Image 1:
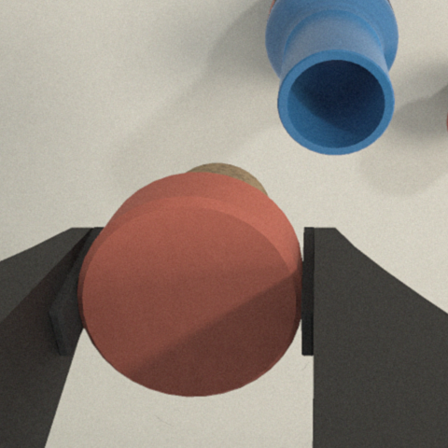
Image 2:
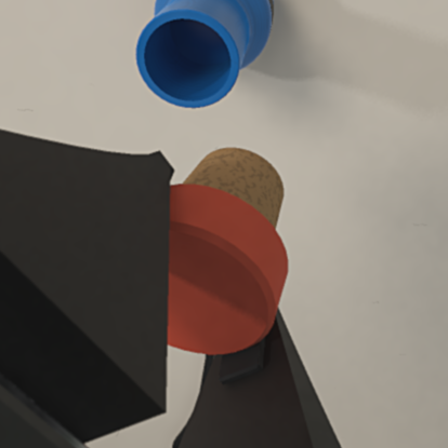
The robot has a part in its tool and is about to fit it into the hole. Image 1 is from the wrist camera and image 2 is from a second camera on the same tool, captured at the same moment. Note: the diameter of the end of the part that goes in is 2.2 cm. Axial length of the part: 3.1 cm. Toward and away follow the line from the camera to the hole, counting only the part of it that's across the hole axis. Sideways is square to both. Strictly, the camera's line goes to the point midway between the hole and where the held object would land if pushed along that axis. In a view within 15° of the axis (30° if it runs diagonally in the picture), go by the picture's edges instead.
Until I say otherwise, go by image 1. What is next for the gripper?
Swing the part's tail end 12° further from the camera, pivoting on its leading end. Move the part 21.8 mm to the right and 8.5 mm nearer to the camera. Then slide it straight in.
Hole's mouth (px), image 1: x=336, y=105
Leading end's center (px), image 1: x=218, y=213
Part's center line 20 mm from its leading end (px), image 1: x=202, y=265
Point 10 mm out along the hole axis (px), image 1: x=337, y=125
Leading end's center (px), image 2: x=239, y=186
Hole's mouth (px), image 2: x=187, y=61
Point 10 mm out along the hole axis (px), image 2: x=179, y=74
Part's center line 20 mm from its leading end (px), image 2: x=207, y=250
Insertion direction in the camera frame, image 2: [0.00, -0.44, 0.90]
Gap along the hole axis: 33.7 mm
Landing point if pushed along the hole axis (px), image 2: x=252, y=119
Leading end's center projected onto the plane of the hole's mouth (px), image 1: x=239, y=128
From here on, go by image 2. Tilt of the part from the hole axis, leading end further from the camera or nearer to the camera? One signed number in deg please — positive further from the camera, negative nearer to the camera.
-8
